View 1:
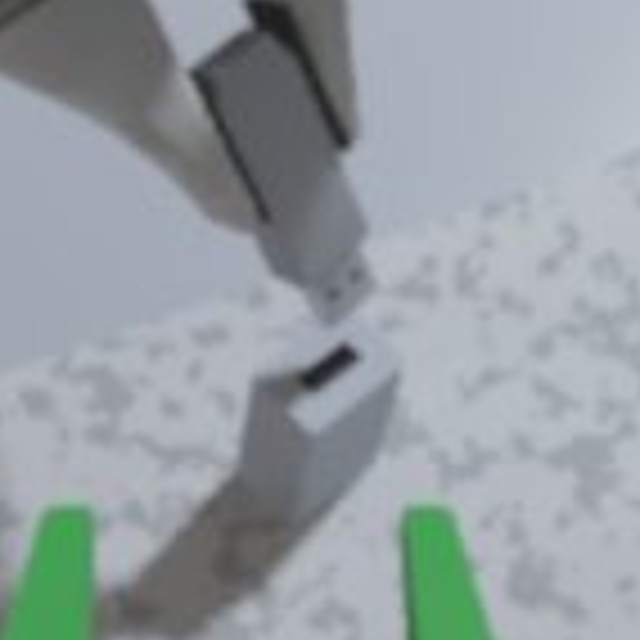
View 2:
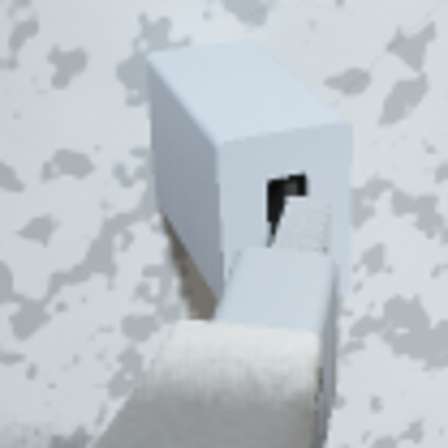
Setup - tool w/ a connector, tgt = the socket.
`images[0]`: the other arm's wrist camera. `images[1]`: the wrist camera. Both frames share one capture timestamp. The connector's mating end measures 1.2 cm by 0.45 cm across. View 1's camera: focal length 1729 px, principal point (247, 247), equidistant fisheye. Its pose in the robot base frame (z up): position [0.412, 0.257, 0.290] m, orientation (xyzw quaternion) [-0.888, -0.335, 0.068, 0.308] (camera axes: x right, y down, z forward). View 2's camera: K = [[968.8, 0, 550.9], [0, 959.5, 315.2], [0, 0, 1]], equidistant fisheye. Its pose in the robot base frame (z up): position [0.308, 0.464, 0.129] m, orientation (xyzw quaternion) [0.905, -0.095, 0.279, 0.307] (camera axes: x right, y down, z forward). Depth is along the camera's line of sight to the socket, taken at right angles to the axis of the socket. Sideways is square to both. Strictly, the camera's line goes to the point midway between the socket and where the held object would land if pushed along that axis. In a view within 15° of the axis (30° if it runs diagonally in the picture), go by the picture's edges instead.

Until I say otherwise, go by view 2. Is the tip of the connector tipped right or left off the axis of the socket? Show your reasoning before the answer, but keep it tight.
Tip at (310, 243)
10 mm back along its center line: (293, 305)
If it were straight, that would be at (350, 289)
The difference has a component of 53.5 px left
At about 10.39 px/mm, that's 53.5 / 10.39 = 5.1 mm
Its back end leans asin(5.1 / 10) = 31° that way, so its tip points right
So: right

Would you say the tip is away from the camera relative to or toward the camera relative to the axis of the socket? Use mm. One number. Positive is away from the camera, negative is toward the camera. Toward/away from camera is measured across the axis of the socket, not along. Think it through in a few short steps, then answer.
View 2: tip at (310, 243), socket at (288, 224)
View 1: tip at (348, 306), socket at (329, 367)
Let g be the gap along the axis, d the offset away from view 2's camera, and s the offset to the right in view 2
s ≈ 0.5 mm
In view 2 it looks 3.0 mm out along the axis: 0.56 g + 0.83 d = 3.0
In view 1 it looks 11.0 mm out along the axis: 0.55 g - 0.83 d - 0.03 s = 11.0
Solving: g = 12.6 mm, d = -4.9 mm
So: -4.9
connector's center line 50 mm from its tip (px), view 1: (236, 69)
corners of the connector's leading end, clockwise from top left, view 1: (315, 324), (363, 282), (380, 288), (332, 331)
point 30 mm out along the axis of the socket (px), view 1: (352, 268)
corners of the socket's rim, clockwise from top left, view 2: (266, 180), (307, 172), (308, 265), (270, 273)
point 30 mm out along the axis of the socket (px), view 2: (404, 361)
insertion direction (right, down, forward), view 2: [-0.56, -0.50, 0.66]
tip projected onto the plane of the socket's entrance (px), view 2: (269, 194)
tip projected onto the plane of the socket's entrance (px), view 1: (338, 346)

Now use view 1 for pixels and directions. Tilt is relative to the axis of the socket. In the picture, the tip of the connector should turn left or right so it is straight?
left

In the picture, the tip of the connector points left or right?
right
